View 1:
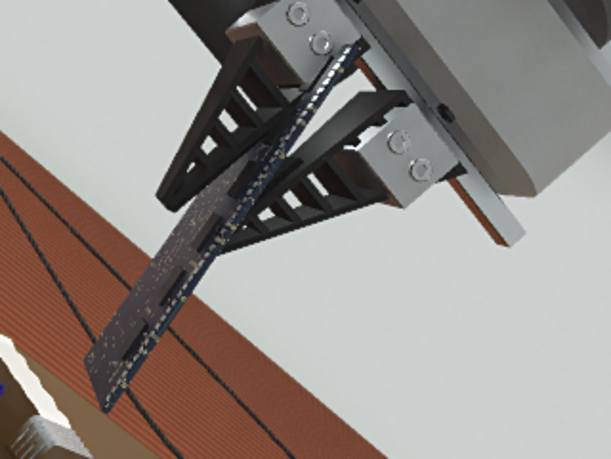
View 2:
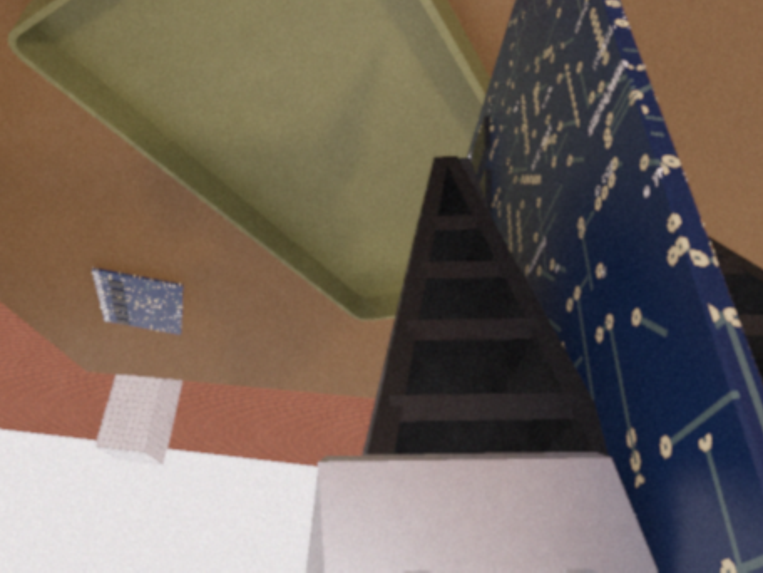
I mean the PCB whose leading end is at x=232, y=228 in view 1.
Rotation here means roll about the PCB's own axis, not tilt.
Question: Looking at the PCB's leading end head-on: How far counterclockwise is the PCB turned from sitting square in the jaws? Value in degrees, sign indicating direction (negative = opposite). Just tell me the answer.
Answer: +15.1
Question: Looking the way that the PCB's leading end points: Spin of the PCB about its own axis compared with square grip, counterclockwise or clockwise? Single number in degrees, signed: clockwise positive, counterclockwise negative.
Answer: +15.1
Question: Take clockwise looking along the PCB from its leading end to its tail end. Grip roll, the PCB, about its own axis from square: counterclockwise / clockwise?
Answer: Counterclockwise
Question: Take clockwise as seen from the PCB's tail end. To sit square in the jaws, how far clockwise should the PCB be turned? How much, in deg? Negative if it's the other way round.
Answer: -15.1
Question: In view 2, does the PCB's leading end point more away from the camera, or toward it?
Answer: Away
